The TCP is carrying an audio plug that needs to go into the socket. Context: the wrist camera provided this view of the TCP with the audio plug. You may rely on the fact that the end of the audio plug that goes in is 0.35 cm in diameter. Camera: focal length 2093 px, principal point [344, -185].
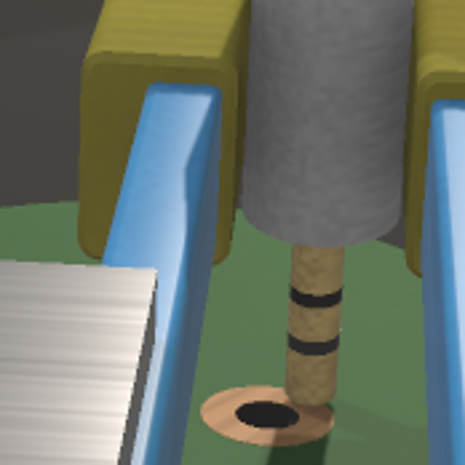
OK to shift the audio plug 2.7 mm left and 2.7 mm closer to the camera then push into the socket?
No. Tilt the audio plug's rear end 8 degrees farther from the camera, pivoting on its leading end. Then make that move, and guide it straight in.
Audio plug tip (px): [309, 397]
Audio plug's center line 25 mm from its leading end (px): [329, 53]
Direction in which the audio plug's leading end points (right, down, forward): [-0.06, 0.96, 0.28]
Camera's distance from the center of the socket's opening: 14.4 cm
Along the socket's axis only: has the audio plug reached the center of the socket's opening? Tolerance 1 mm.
Yes
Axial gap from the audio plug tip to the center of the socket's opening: 0.3 mm
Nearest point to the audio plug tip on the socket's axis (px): [267, 411]
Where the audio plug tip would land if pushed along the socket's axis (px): [309, 401]
